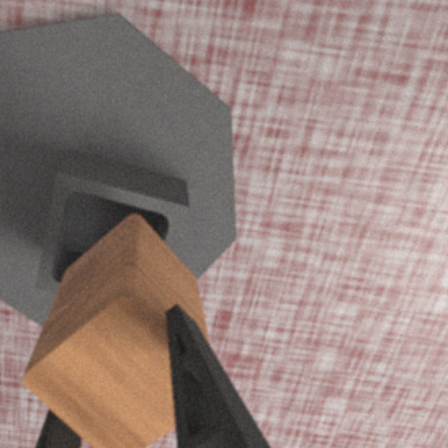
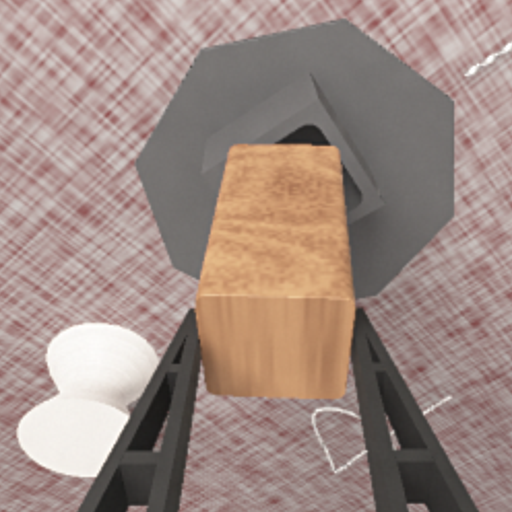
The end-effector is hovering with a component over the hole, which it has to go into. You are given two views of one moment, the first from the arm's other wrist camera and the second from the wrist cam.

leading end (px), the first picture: [131, 278]
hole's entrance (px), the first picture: [108, 249]
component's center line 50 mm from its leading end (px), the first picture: [125, 331]
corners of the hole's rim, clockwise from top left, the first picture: [68, 188], [172, 216], [144, 304], [49, 280]
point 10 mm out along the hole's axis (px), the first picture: [106, 259]
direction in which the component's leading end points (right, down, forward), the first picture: [0.05, -0.40, 0.91]
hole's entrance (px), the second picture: [295, 189]
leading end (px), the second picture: [284, 192]
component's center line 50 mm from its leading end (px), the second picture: [279, 272]
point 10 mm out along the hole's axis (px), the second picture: [297, 200]
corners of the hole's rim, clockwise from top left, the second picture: [220, 177], [313, 118], [367, 201], [280, 251]
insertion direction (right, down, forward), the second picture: [-0.05, -0.57, 0.82]
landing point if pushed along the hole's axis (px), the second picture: [281, 169]
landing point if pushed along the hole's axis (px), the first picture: [133, 256]

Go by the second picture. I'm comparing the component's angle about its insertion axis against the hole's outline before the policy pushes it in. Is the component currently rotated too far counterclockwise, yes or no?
No.

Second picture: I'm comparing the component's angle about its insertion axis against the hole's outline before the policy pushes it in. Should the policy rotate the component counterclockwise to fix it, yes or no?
Yes.

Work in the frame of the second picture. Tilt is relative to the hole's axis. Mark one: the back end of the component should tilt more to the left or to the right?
right

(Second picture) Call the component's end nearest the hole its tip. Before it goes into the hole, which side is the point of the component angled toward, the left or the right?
It's angled toward the right.

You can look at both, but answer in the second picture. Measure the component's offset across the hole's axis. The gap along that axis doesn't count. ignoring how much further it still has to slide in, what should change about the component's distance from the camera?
make it farther

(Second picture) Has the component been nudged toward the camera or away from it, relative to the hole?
Toward it

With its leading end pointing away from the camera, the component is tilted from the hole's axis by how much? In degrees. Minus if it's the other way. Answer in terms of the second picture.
-3

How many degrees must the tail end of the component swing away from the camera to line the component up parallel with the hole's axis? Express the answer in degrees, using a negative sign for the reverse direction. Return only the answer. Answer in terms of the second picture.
-3

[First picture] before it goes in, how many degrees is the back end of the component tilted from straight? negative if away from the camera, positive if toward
+6°

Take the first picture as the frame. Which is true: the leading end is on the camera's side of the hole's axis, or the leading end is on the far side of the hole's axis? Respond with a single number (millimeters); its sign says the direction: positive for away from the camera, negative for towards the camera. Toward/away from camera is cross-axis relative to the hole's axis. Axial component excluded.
1.4

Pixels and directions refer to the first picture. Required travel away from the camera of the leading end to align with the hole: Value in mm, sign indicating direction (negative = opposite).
-1.4
